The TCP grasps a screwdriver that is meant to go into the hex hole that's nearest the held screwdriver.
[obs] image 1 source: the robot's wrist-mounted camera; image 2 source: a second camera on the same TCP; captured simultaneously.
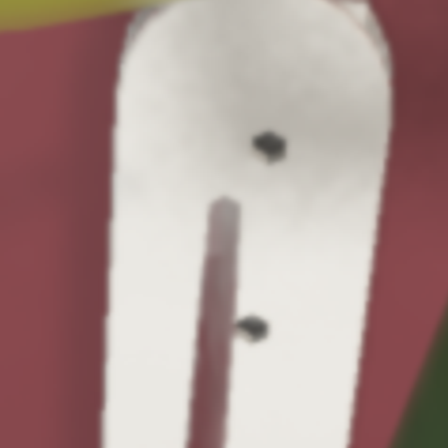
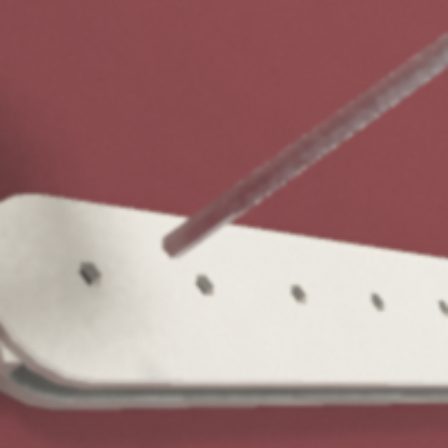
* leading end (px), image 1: (225, 210)
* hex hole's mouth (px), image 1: (268, 148)
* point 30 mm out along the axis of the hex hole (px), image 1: (257, 329)
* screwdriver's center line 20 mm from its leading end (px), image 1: (214, 335)
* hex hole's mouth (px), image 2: (90, 273)
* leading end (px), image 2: (169, 248)
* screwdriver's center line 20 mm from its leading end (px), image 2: (295, 158)
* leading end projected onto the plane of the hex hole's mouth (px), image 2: (98, 299)
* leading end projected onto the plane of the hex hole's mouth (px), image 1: (230, 145)
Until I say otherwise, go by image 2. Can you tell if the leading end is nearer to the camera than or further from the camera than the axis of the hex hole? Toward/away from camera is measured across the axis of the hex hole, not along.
nearer
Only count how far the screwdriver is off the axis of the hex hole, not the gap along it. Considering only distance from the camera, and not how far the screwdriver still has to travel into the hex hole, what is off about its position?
It is too close to the camera
